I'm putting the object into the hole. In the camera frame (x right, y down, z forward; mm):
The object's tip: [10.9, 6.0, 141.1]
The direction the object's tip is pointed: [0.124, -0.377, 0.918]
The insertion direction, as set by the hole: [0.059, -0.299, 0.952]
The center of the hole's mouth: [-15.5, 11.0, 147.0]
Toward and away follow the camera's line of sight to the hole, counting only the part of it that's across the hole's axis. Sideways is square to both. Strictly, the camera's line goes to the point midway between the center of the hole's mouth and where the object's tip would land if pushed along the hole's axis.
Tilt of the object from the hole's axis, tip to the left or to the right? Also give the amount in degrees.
right, 3 deg
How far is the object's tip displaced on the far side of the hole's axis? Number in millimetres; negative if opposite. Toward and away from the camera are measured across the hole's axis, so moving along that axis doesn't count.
-11.6
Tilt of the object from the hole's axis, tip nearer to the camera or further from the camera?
nearer
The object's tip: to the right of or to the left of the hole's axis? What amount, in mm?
right, 24.9 mm
